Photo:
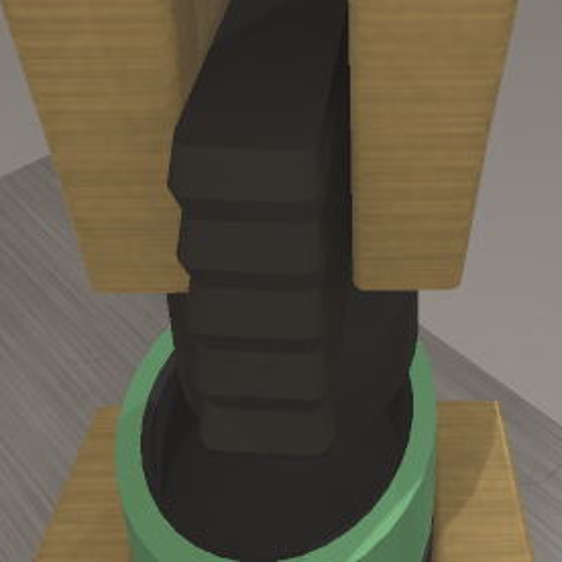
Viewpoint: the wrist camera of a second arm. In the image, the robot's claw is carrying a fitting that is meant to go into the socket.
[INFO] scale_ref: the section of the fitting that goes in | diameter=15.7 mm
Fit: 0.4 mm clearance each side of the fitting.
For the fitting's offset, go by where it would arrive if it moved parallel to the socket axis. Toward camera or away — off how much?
1.5 mm away from the camera.

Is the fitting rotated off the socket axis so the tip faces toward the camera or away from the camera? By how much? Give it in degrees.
Toward, 1°

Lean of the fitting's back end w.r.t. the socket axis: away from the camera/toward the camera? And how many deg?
Away, 1°
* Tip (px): (301, 374)
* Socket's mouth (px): (279, 405)
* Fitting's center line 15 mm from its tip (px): (291, 208)
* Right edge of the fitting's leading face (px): (382, 358)

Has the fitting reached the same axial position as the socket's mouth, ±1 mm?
Yes
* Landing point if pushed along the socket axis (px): (301, 378)
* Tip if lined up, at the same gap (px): (279, 400)
